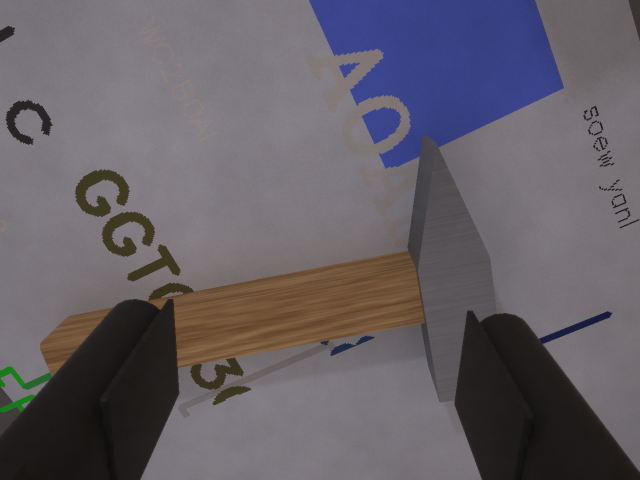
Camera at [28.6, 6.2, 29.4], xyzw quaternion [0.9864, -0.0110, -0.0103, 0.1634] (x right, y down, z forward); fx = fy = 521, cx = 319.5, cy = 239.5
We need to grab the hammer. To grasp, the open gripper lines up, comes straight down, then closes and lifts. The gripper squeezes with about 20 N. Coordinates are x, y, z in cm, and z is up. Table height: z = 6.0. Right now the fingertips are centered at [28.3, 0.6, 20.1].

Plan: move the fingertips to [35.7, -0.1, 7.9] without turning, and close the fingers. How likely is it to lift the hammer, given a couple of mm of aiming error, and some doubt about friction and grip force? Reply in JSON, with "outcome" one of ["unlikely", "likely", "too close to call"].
{"outcome": "unlikely"}

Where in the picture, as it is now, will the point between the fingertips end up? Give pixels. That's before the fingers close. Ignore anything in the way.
[497, 213]

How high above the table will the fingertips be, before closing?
1.9 cm

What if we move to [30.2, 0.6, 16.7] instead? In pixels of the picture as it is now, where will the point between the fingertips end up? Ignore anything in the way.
[393, 284]

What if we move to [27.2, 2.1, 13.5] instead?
[286, 202]

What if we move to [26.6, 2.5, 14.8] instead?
[262, 200]

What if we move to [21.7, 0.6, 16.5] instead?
[79, 287]

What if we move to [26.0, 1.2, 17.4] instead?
[229, 276]

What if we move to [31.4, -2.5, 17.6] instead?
[438, 406]

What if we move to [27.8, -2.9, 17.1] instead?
[303, 408]
